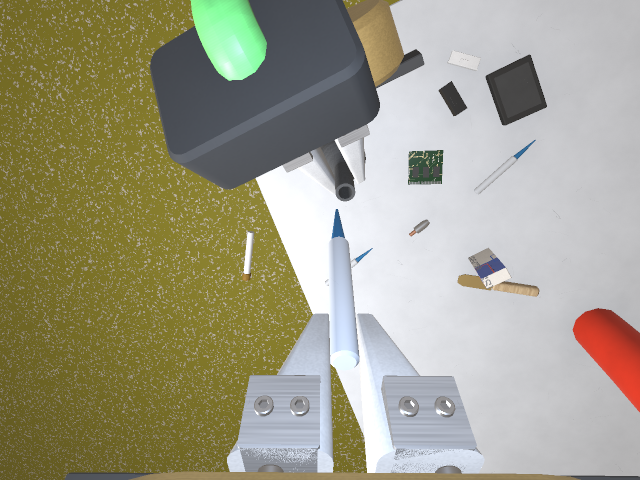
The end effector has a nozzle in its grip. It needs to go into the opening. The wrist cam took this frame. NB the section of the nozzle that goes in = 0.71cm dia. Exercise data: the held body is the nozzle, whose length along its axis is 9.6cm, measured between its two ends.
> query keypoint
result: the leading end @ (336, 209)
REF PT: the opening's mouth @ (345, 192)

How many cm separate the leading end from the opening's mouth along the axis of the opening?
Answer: 2.4 cm
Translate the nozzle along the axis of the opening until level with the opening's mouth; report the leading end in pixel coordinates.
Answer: (335, 189)
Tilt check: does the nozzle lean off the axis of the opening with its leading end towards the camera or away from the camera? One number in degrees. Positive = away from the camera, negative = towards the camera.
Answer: 0.0
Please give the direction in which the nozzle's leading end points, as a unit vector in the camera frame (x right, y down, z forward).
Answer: [0.01, -0.56, 0.83]
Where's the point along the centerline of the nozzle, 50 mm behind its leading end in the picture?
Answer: (339, 269)
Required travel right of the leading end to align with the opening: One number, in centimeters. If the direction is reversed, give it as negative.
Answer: +0.5
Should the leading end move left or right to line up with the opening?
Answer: Right
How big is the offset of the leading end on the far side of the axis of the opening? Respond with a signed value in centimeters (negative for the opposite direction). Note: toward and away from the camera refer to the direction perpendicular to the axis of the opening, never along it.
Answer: -0.2
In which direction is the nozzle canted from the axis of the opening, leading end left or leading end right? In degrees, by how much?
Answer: 0.0°
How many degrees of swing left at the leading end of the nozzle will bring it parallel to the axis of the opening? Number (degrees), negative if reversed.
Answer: 0.0
